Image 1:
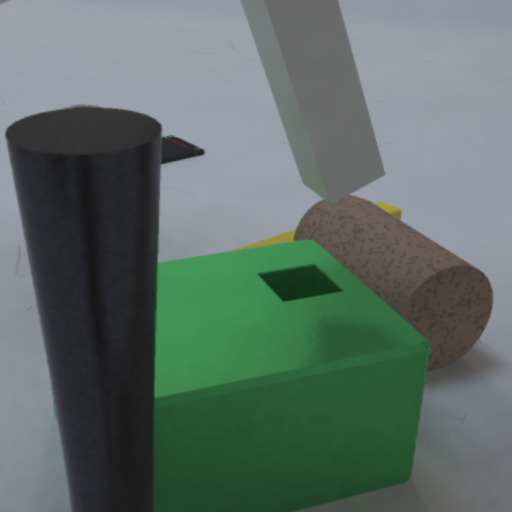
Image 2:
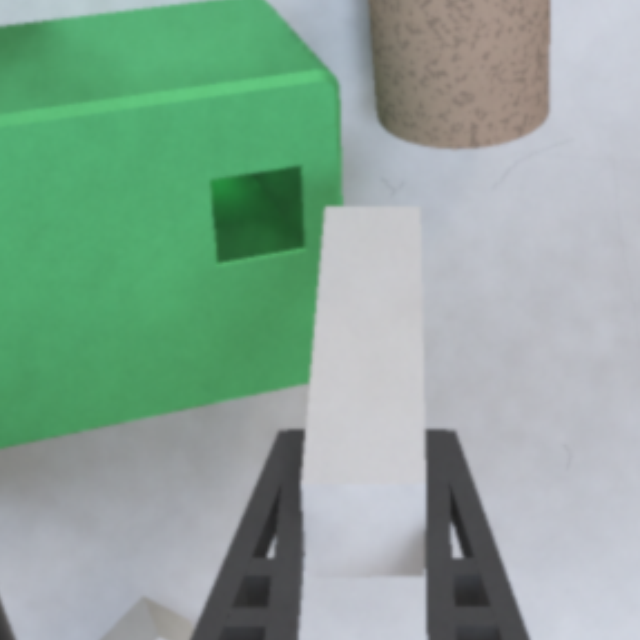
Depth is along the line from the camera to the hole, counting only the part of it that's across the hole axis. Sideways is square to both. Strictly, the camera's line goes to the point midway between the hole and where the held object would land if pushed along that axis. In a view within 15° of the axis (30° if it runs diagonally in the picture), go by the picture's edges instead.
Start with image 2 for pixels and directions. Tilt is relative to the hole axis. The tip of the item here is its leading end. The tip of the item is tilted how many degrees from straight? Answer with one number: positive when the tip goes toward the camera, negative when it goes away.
-11.2°

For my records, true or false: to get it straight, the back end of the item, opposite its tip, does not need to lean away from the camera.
False

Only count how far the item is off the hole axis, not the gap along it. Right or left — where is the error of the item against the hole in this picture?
Right

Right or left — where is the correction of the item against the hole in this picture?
Left

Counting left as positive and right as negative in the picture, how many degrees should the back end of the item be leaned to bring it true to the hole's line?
-18.7°
